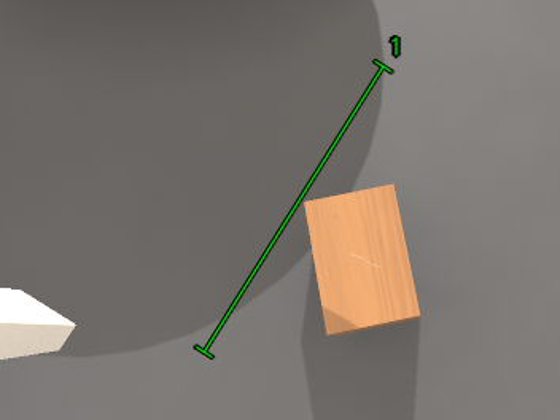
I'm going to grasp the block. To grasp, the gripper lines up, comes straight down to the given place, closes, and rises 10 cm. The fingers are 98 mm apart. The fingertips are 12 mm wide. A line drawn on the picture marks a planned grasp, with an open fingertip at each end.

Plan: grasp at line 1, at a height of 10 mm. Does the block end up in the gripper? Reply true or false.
false
